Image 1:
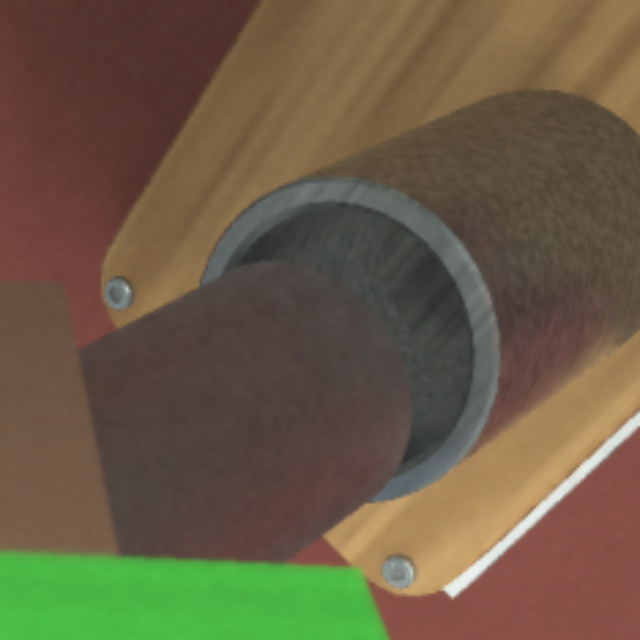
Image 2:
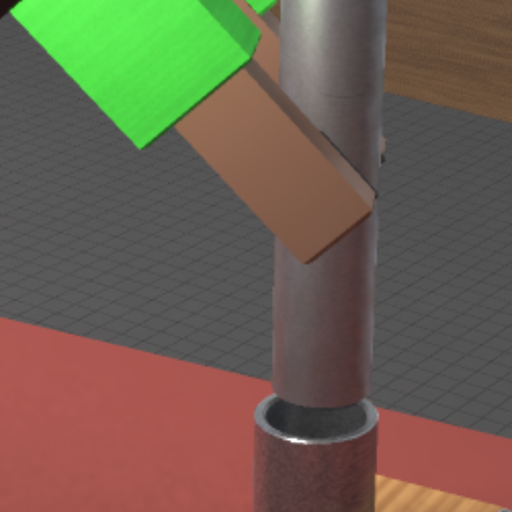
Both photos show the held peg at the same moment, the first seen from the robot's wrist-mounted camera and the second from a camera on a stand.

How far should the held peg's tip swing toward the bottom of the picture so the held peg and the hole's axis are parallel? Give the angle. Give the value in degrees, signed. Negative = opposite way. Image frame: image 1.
1
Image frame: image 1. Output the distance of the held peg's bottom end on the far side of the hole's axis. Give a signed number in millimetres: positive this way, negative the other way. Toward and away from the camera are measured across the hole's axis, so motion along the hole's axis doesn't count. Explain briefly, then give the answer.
Image 1: tip at (297, 387), hole at (334, 347)
Image 2: tip at (321, 393), hole at (316, 413)
Let g be the gap along the axis, d the offset away from image 1's camera, and s the offset downward in image 1
s ≈ 1.5 mm
In image 1 it looks 4.7 mm out along the axis: 0.55 g + 0.84 d - 0.01 s = 4.7
In image 2 it looks 4.9 mm out along the axis: 0.89 g + 0.32 d + 0.33 s = 4.9
Solving: g = 3.8 mm, d = 3.1 mm
So: 3.1
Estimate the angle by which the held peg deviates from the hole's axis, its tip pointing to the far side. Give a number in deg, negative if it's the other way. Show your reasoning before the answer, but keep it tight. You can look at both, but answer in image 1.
Tip at (297, 387)
20 mm back along its center line: (174, 463)
If it were straight, that would be at (177, 457)
The difference has a component of 5.0 px to the far side
At about 9.09 px/mm, that's 5.0 / 9.09 = 0.6 mm
Its back end leans asin(0.6 / 20) = 2° that way, so its tip points to the near side
So: -2
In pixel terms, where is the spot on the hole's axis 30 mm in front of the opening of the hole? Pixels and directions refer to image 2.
(318, 305)
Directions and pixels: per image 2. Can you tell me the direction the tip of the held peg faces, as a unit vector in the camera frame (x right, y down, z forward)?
[-0.07, 0.93, 0.36]
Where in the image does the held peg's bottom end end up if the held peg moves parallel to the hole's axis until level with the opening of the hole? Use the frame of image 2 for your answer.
(321, 407)
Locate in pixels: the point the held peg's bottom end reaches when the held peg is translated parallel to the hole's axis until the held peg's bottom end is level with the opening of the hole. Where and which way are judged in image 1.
(318, 375)
